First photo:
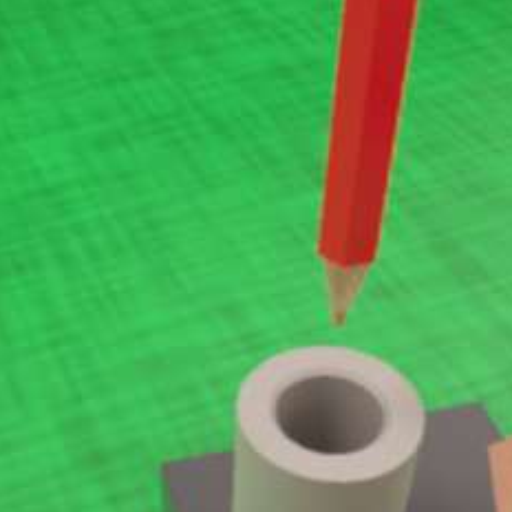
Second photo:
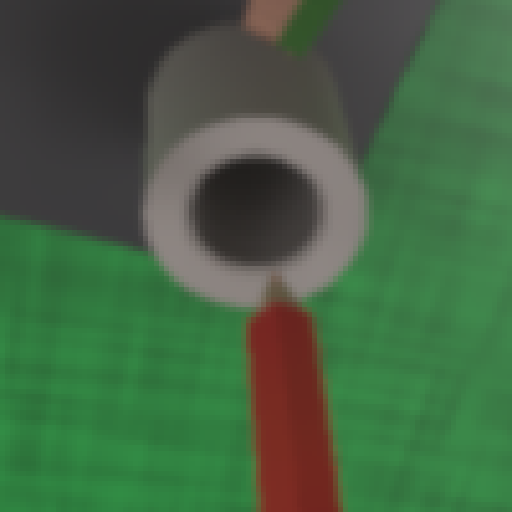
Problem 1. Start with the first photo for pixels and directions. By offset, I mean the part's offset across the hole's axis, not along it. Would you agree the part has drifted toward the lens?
Yes
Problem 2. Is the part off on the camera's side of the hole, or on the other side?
the camera's side
